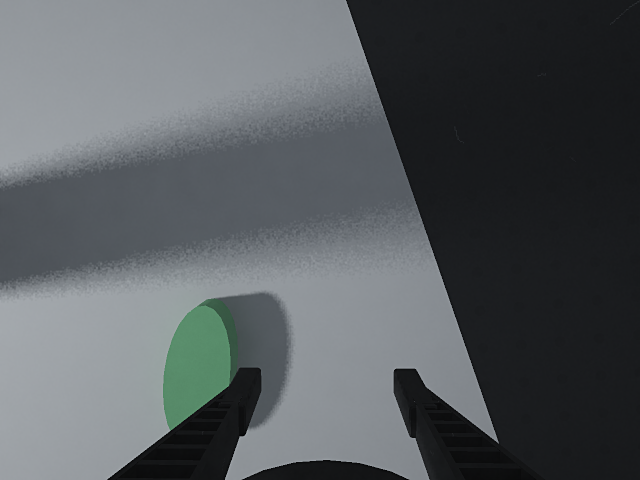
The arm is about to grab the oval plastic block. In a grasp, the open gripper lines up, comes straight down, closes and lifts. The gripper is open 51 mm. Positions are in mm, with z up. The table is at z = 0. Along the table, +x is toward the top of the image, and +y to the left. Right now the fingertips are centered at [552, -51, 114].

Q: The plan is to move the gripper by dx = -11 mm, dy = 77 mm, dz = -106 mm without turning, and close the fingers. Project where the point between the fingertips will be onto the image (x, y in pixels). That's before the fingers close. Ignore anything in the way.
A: [207, 330]

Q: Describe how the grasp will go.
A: It's held firmly, and lifts cleanly.

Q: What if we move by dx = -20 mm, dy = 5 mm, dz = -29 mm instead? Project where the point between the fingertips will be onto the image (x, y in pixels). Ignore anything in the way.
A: [316, 398]

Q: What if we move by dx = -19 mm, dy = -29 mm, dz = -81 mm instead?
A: [377, 356]

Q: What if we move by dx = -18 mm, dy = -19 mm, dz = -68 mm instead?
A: [361, 362]

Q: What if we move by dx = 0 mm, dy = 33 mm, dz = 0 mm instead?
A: [241, 380]

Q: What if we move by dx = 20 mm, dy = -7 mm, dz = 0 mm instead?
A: [344, 330]

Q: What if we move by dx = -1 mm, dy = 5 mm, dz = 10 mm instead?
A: [314, 393]

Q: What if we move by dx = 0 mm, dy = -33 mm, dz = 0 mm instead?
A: [413, 381]

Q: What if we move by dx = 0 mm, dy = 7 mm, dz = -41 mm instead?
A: [313, 346]
